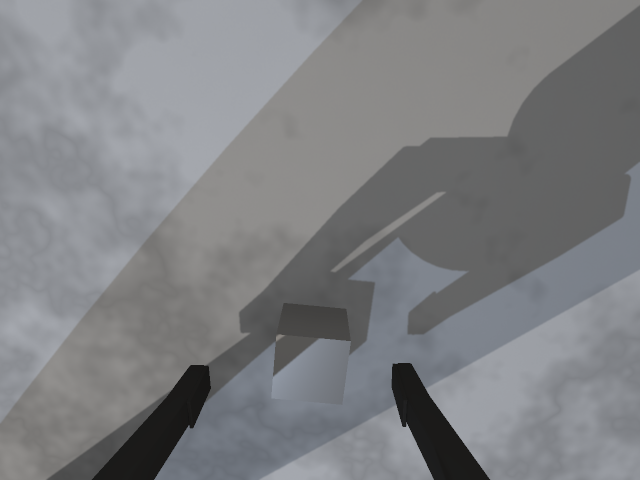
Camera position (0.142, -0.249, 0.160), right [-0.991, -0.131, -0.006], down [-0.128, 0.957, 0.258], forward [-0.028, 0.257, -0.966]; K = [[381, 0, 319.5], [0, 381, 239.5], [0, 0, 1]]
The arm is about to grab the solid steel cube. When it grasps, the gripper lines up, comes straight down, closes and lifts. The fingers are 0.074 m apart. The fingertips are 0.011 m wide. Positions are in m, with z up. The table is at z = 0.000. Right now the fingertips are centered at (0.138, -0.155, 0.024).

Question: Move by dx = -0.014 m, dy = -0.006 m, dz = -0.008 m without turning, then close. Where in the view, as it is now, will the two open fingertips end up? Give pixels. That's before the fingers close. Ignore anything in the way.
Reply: (249, 357) and (423, 356)

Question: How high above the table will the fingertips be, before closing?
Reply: 0.016 m

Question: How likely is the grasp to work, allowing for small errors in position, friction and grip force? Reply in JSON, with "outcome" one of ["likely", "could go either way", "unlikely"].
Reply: {"outcome": "likely"}
